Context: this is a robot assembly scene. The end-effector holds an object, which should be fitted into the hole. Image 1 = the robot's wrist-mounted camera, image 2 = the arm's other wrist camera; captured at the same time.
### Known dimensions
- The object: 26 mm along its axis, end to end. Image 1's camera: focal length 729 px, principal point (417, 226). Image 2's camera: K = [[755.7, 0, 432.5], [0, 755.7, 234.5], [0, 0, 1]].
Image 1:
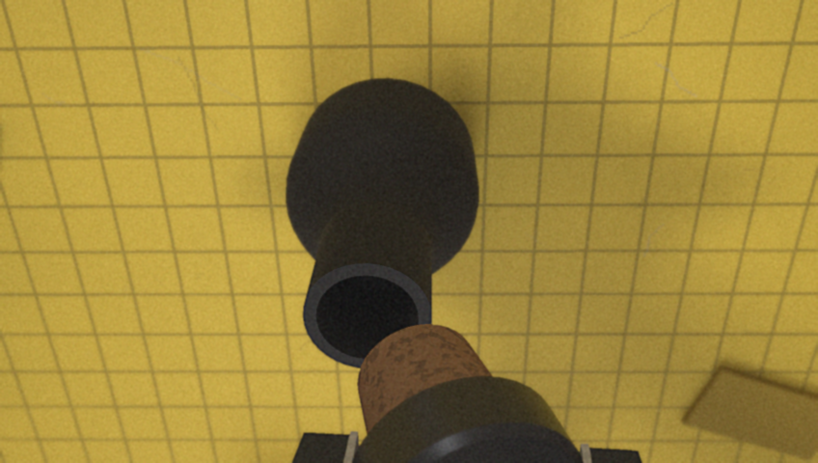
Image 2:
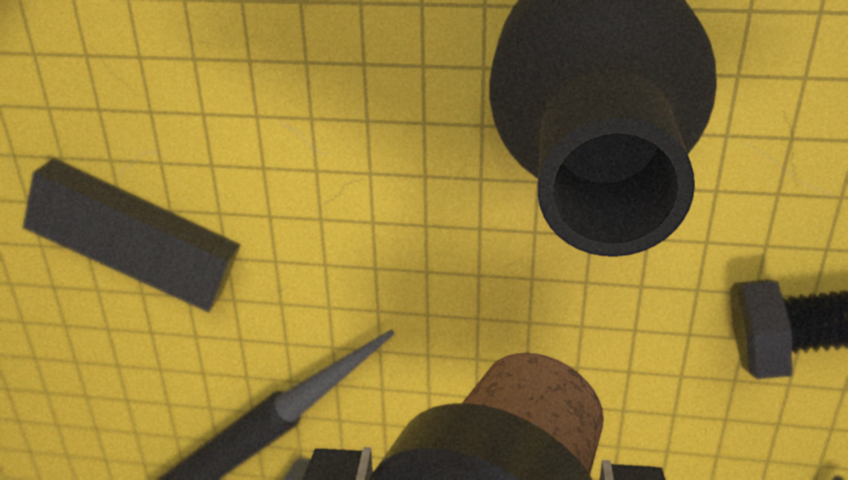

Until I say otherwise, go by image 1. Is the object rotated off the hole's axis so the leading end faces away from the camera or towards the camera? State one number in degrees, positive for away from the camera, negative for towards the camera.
+2
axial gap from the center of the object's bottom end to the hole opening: 36 mm
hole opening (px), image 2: (614, 190)
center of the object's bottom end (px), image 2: (541, 405)
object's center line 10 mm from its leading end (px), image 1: (438, 423)
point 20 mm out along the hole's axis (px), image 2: (623, 250)
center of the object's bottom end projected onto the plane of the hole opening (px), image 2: (545, 270)
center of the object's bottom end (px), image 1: (416, 374)
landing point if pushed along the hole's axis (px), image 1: (419, 247)
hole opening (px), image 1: (367, 318)
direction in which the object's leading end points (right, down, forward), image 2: [0.43, -0.44, 0.79]

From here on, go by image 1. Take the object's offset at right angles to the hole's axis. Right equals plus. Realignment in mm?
-9 mm

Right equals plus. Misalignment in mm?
9 mm
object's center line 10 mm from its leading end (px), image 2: (516, 454)

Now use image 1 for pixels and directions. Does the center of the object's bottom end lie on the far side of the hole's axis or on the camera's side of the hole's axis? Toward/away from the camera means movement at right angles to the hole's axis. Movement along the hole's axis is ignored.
camera's side

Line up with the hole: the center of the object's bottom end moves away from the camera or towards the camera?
away
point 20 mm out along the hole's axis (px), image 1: (358, 387)

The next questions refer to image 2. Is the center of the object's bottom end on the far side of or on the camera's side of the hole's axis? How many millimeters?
15 mm to the far side

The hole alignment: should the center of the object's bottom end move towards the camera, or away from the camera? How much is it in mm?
15 mm towards
